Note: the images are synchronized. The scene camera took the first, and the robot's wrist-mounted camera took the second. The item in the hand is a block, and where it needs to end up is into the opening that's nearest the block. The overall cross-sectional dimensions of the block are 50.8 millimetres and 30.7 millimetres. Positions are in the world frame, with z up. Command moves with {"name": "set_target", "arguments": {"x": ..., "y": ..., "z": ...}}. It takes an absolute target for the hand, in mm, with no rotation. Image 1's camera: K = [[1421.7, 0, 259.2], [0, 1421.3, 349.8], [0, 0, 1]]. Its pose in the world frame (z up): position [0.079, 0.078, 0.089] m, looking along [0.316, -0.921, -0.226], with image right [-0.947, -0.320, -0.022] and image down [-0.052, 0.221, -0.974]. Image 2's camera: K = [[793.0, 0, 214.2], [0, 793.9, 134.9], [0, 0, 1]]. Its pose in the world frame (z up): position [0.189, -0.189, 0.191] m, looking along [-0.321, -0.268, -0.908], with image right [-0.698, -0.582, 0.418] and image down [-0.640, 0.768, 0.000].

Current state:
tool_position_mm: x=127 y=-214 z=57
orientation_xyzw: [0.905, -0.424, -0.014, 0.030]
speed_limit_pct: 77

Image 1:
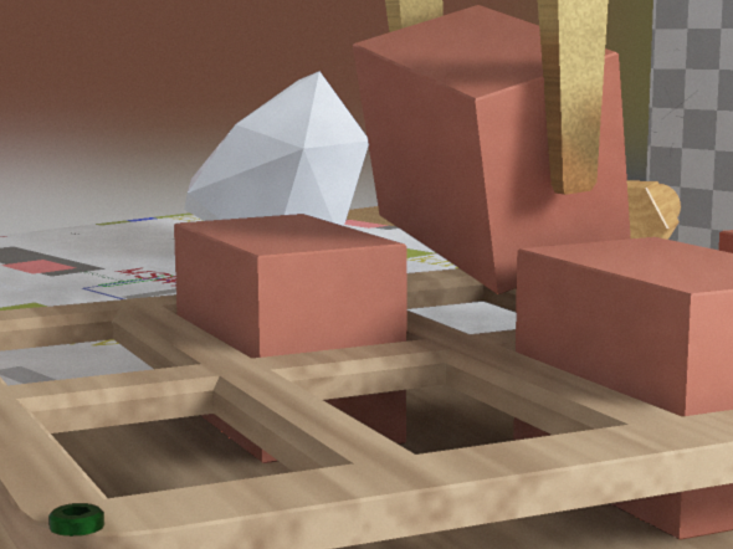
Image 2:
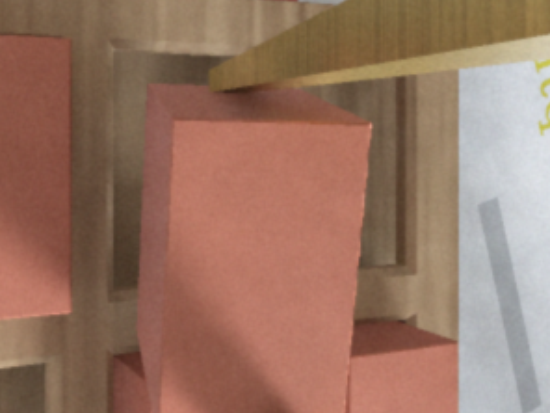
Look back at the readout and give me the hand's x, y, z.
x=127 y=-214 z=57
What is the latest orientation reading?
[0.905, -0.424, -0.014, 0.030]
